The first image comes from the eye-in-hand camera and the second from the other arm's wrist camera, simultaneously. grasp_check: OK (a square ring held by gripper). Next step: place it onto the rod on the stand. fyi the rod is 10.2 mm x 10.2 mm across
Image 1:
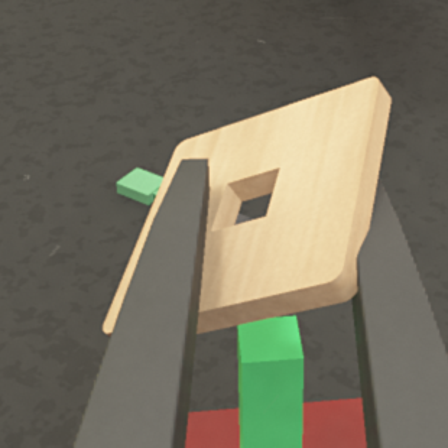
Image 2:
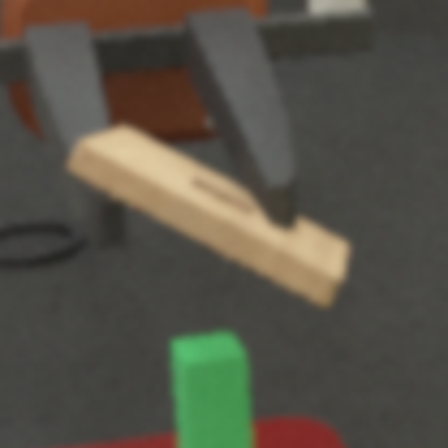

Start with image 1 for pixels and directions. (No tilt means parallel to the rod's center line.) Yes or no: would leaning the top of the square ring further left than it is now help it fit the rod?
no
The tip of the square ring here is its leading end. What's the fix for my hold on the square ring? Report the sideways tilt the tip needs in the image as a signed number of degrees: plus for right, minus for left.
-31°
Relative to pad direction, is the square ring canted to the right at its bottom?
Yes
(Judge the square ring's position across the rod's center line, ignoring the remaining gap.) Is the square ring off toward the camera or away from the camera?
away from the camera
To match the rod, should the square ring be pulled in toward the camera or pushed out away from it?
Pulled in
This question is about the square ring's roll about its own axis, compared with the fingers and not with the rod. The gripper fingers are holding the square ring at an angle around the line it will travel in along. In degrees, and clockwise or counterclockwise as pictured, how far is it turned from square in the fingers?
14 degrees, clockwise
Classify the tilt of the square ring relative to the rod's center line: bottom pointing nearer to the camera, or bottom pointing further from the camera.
Further
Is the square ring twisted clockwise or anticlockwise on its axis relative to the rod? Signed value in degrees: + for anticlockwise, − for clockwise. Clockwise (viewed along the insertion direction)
-22
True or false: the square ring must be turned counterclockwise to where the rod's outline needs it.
True
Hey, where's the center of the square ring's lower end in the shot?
[260, 218]
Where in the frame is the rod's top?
[269, 338]
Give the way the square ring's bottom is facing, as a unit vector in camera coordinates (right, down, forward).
[0.52, 0.73, 0.44]
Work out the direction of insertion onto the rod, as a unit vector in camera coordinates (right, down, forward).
[0.00, 0.90, 0.43]
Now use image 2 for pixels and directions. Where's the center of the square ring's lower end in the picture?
[209, 222]
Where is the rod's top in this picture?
[208, 348]
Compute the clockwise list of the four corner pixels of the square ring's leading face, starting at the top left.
[64, 169], [112, 150], [335, 268], [327, 309]
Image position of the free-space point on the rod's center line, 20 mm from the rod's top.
[199, 230]
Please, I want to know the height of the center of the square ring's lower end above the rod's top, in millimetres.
22 mm
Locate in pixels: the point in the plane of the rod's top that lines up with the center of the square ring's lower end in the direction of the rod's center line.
[218, 354]
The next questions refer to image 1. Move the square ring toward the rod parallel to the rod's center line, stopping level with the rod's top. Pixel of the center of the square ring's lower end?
[261, 325]
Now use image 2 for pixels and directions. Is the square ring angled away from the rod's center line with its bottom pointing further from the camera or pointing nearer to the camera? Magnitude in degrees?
Nearer, 8 degrees
